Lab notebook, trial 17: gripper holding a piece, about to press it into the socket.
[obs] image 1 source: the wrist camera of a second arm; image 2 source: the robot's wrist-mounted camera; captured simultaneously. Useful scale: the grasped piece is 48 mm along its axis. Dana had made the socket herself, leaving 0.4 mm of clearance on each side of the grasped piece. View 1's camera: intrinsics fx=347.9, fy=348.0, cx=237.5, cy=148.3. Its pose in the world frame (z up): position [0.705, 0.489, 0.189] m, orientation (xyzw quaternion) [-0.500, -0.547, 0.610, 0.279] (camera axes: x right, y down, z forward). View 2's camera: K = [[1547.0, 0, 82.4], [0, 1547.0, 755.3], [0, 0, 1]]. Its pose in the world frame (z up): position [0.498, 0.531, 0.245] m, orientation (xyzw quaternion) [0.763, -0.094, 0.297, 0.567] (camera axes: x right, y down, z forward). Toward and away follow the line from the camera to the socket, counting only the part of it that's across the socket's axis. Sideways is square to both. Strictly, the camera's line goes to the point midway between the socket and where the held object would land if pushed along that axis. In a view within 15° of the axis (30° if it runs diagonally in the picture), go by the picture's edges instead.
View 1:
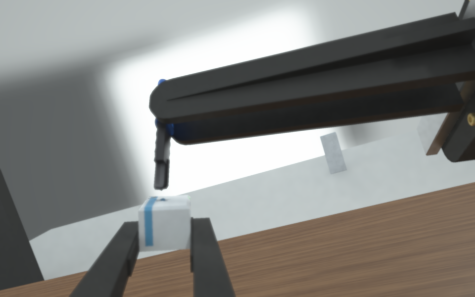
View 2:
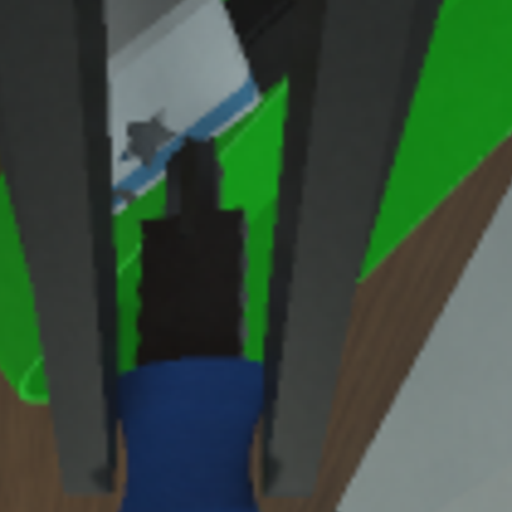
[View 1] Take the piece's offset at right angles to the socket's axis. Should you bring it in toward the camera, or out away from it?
Out away from it
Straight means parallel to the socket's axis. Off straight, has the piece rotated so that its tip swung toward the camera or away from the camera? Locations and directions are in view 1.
Toward the camera
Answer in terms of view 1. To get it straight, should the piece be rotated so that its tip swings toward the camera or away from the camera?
Away from the camera
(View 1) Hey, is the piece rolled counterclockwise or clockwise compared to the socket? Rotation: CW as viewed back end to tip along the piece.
clockwise
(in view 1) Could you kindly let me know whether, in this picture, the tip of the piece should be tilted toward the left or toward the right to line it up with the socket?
The tip should be tilted toward the right.
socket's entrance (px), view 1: [162, 199]
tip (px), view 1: [160, 188]
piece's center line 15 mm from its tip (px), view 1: [162, 154]
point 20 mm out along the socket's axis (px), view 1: [160, 149]
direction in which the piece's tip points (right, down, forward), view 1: [0.05, 0.88, -0.48]
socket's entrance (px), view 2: [146, 139]
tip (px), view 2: [196, 149]
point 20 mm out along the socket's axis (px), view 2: [242, 254]
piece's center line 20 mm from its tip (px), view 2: [192, 309]
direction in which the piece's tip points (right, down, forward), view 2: [0.04, -0.94, 0.34]
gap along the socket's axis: 5 mm
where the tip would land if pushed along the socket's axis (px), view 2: [172, 121]
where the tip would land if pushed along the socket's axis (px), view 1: [160, 201]
